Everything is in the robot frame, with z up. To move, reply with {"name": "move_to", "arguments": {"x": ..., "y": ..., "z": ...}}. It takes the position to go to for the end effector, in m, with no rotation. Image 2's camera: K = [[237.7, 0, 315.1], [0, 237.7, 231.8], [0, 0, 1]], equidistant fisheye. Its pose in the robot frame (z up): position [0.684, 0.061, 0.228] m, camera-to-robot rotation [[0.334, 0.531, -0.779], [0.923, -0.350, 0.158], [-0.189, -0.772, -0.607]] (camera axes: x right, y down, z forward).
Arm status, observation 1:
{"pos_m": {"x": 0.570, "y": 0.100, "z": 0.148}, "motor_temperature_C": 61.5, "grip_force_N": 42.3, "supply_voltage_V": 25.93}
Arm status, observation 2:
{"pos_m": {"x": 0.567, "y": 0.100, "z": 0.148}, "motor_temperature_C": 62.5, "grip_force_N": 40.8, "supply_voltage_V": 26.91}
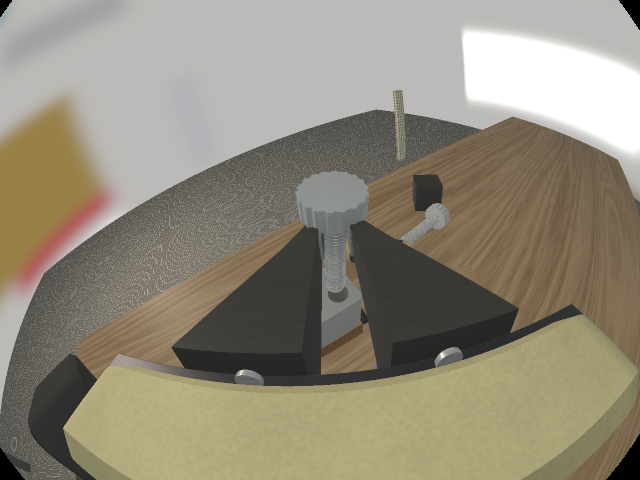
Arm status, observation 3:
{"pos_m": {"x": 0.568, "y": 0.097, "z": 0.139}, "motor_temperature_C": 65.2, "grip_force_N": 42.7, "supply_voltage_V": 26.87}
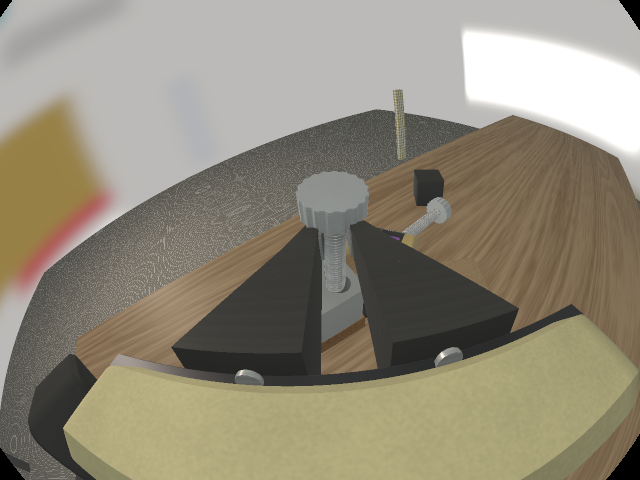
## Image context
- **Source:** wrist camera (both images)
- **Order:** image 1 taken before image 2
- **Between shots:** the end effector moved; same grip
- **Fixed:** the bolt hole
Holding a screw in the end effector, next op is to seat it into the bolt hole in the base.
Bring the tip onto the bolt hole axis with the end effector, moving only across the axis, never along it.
{"name": "move_to", "arguments": {"x": 0.569, "y": 0.101, "z": 0.139}}
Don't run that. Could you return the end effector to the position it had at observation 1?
{"name": "move_to", "arguments": {"x": 0.570, "y": 0.100, "z": 0.148}}
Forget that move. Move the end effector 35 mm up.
{"name": "move_to", "arguments": {"x": 0.568, "y": 0.097, "z": 0.174}}
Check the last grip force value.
42.7 N
